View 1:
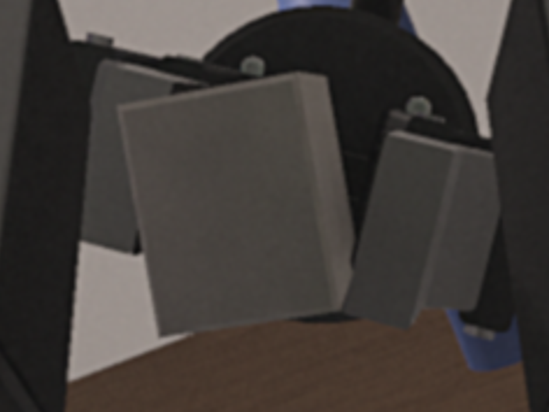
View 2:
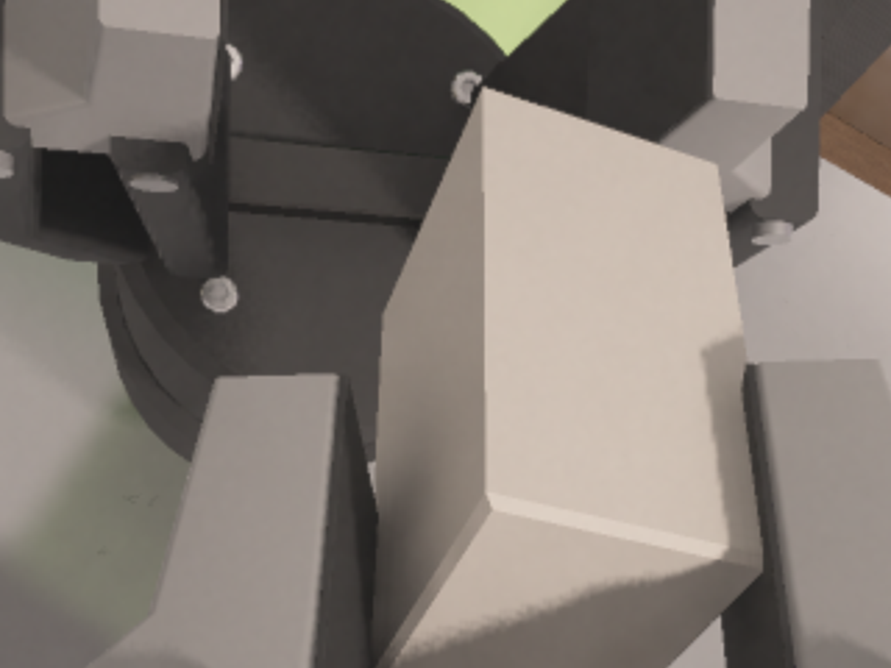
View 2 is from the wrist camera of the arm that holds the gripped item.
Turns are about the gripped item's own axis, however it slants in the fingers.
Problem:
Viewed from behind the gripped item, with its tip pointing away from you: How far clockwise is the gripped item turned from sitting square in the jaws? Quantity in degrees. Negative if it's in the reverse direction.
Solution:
24

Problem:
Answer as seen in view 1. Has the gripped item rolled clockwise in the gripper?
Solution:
no
